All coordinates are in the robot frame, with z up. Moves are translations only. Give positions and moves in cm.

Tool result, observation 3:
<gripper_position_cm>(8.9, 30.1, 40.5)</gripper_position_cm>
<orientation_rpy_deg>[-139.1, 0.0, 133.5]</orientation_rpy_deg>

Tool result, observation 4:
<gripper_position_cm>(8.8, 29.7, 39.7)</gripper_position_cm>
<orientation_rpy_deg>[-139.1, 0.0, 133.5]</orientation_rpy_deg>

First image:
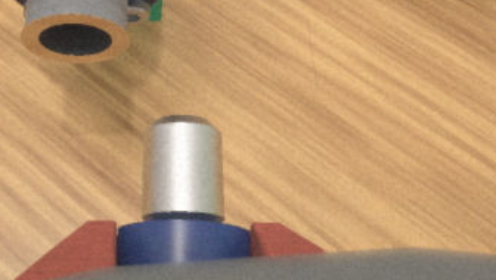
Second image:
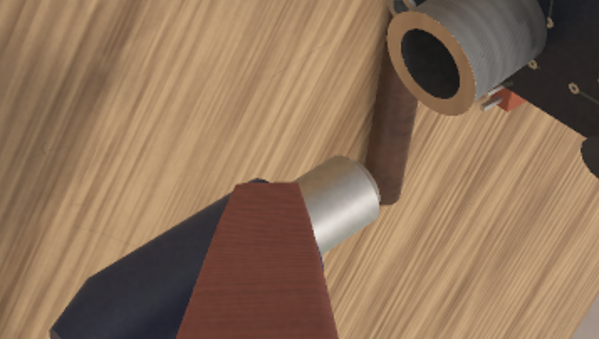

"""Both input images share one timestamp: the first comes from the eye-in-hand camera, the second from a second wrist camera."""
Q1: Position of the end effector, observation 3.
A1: (8.9, 30.1, 40.5)
